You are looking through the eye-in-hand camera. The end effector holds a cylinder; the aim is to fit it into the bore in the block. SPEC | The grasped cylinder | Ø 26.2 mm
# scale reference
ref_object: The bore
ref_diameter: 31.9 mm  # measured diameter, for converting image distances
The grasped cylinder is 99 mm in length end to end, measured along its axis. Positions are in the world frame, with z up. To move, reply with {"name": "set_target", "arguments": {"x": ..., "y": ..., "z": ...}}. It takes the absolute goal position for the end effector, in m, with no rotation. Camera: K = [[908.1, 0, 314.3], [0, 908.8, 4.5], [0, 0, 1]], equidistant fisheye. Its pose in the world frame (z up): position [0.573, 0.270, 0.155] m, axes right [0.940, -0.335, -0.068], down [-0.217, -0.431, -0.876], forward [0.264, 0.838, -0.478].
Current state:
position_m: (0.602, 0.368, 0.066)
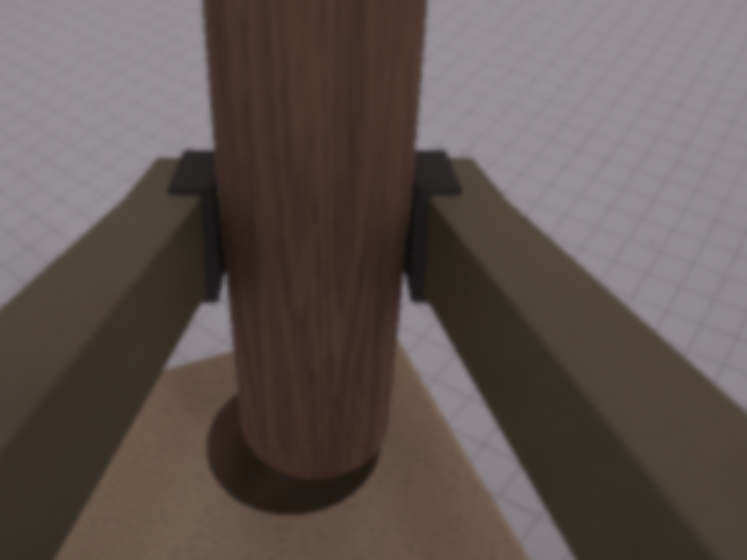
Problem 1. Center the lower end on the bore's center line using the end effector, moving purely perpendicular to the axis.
{"name": "set_target", "arguments": {"x": 0.597, "y": 0.368, "z": 0.066}}
